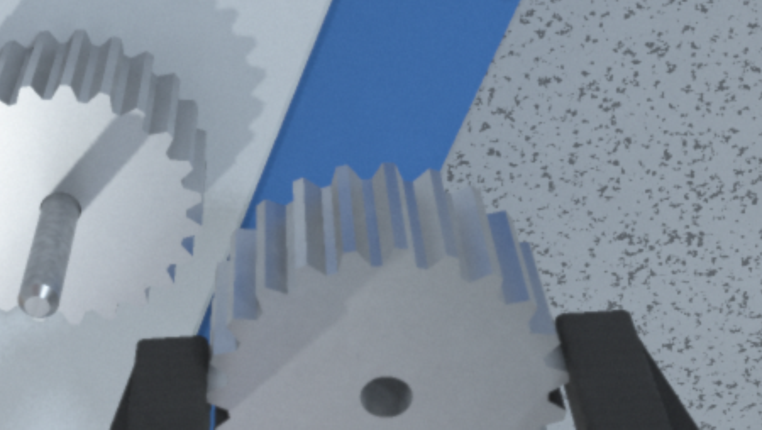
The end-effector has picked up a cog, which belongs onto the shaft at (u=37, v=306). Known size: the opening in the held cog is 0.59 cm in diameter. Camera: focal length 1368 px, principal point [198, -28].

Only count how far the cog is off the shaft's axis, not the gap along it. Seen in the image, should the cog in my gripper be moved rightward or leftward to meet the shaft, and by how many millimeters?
Leftward, 42.6 mm

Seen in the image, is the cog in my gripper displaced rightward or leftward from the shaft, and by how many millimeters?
Rightward, 42.6 mm

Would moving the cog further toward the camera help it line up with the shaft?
No

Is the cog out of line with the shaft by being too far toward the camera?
Yes
